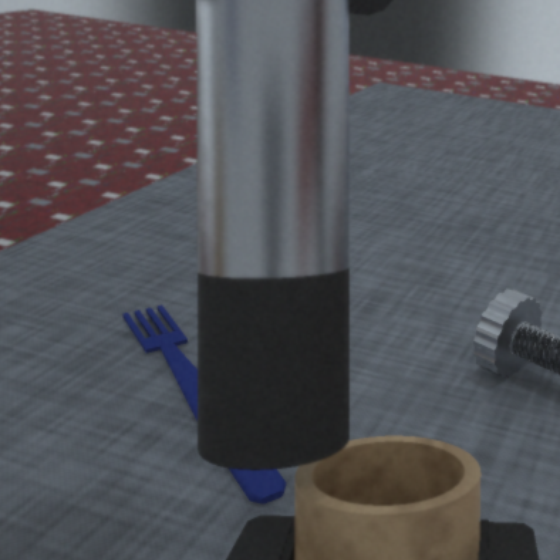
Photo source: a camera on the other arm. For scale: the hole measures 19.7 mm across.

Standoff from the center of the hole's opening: 5 mm
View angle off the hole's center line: 67°
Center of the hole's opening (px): [388, 470]
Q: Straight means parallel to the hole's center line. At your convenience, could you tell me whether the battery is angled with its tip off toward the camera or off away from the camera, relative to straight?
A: Toward
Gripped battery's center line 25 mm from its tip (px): [275, 244]
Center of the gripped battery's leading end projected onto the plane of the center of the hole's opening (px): [275, 481]
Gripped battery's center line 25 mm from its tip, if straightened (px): [275, 246]
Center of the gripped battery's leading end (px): [275, 445]
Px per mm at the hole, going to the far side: 3.3
